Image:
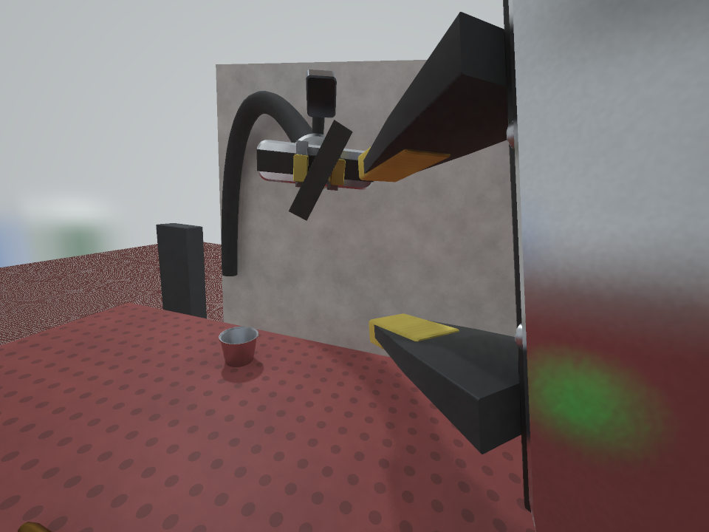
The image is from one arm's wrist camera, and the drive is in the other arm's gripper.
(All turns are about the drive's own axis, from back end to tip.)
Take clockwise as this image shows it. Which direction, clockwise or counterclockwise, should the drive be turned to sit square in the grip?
counterclockwise
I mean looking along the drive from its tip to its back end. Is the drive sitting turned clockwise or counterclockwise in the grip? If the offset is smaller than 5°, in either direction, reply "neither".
clockwise
